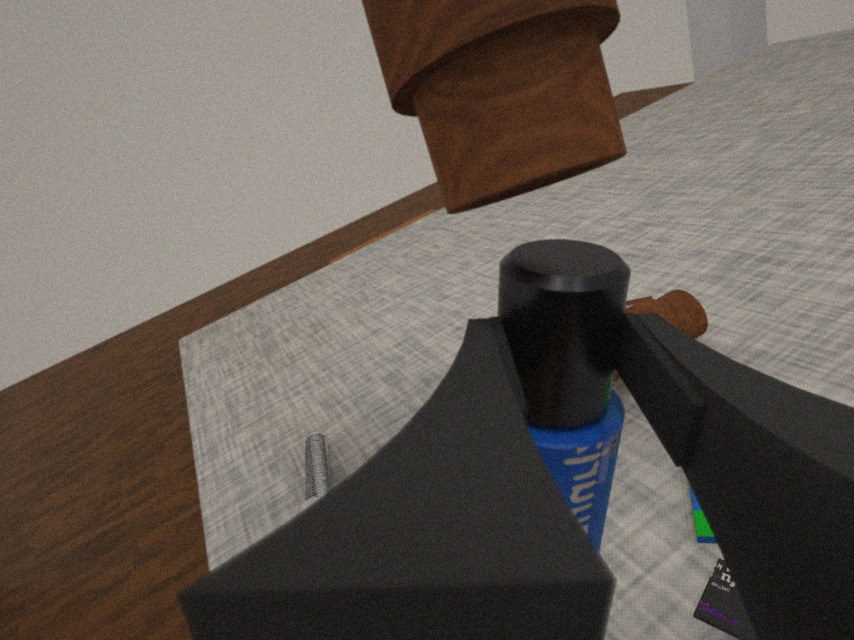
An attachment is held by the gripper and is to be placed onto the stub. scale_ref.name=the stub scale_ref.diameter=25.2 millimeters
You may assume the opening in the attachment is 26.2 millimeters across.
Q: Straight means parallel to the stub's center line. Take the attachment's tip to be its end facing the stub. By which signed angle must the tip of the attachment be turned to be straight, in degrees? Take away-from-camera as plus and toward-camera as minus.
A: +15°
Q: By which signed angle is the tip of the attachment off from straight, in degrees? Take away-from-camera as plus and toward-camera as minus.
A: -15°
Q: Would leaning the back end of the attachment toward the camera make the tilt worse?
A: No
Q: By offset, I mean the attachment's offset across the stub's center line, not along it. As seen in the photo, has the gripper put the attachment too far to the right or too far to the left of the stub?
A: It has put it too far to the left.
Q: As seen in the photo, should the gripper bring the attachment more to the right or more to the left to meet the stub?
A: It should bring it more to the right.
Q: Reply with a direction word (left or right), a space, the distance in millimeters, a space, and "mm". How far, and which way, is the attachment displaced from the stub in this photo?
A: left 7 mm
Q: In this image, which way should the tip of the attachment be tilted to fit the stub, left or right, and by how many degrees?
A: Left, 20 degrees
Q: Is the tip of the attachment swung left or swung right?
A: It's swung right.
